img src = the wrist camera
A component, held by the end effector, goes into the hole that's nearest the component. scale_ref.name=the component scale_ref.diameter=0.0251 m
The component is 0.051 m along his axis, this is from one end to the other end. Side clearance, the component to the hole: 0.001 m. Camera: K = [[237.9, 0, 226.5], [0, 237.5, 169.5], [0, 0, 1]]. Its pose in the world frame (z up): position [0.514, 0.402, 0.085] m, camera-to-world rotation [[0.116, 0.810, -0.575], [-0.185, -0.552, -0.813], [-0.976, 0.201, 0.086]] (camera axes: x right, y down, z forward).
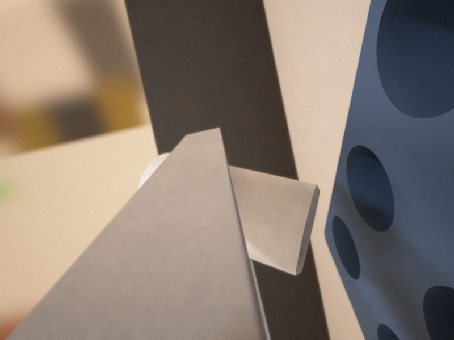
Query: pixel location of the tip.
[310, 229]

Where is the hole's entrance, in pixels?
[366, 187]

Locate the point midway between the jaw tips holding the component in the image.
[217, 180]

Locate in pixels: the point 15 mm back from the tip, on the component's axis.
[258, 214]

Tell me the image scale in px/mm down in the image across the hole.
3.3

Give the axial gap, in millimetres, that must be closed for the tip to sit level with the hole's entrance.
21.5 mm

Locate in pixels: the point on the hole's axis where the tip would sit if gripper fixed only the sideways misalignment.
[297, 200]

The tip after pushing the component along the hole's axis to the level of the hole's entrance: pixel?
[391, 215]

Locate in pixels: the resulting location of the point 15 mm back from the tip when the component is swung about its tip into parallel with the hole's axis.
[256, 239]

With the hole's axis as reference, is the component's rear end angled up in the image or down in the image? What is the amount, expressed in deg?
26° up

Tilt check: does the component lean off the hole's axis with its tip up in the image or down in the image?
down

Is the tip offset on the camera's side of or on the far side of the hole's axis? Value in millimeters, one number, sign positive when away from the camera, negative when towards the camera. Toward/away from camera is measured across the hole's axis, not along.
-9.2

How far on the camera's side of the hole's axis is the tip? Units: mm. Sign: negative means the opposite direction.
9.2

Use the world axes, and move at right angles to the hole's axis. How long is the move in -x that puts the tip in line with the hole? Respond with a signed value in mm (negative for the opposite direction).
11.7

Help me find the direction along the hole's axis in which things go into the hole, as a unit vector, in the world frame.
[0.00, 0.00, -1.00]

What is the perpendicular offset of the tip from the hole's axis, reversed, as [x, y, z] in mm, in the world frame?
[-11.7, -5.2, 0.0]

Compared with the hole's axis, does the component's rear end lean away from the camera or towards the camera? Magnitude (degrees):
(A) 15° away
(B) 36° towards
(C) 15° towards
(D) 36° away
A

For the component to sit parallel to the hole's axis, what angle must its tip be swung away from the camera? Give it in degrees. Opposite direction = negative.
15

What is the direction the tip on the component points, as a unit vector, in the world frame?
[0.50, 0.05, -0.87]
